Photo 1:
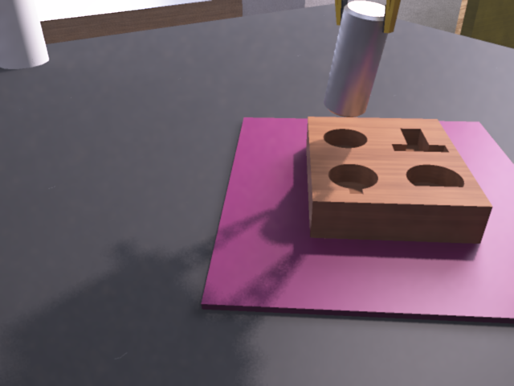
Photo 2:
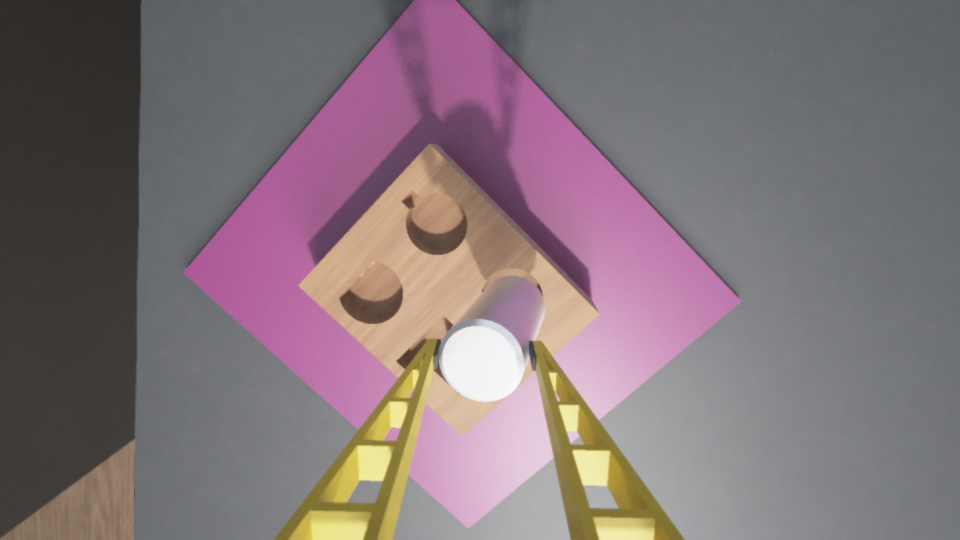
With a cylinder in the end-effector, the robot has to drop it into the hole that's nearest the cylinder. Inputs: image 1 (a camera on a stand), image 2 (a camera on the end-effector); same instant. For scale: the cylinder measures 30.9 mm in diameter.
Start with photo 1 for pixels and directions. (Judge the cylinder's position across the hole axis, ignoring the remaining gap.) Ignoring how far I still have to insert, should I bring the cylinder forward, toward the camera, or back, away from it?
I should bring it back.

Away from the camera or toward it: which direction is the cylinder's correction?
Away from the camera.

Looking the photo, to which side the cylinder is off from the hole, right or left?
Left

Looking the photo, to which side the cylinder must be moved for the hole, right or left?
Right

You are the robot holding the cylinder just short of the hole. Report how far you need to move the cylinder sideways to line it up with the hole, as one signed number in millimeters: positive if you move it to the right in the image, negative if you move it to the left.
+2.9 mm

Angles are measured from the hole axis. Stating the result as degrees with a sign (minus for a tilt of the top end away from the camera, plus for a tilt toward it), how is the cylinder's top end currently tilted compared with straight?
+6°

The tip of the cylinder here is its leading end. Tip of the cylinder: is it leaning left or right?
Left.

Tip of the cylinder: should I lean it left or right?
Right.

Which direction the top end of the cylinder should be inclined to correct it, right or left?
It should be inclined to the left.
